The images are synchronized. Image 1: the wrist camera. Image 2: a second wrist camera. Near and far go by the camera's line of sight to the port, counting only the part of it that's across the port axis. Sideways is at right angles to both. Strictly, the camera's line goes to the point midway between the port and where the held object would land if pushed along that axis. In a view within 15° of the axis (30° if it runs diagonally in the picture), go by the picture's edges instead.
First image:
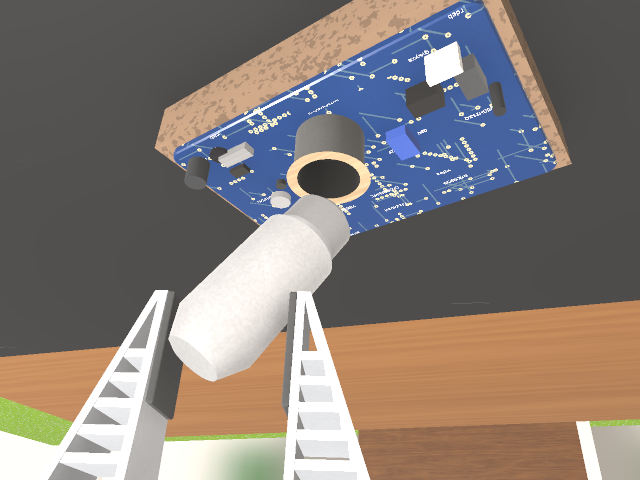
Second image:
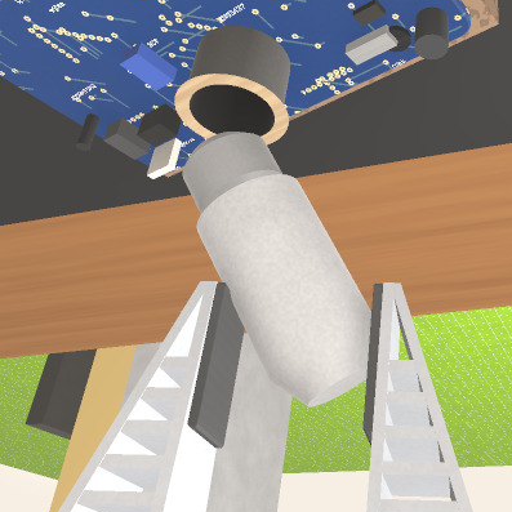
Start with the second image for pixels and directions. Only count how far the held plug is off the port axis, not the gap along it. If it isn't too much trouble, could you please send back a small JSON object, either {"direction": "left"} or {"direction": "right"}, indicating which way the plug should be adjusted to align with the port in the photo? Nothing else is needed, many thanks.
{"direction": "right"}
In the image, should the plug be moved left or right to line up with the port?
Right
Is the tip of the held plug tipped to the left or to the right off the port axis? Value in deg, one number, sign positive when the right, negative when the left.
-33
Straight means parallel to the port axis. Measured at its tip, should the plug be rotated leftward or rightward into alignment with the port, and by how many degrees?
Rightward, 33°
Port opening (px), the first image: (328, 179)
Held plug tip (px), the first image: (328, 215)
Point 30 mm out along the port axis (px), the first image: (325, 276)
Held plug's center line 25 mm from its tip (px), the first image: (270, 276)
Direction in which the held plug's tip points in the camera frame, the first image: [0.56, -0.61, 0.56]
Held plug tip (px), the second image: (219, 151)
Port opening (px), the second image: (232, 113)
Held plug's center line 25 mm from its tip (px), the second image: (275, 256)
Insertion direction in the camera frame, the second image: [0.04, -0.85, 0.53]
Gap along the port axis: 10.9 mm
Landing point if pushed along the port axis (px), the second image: (229, 108)
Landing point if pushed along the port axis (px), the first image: (329, 183)
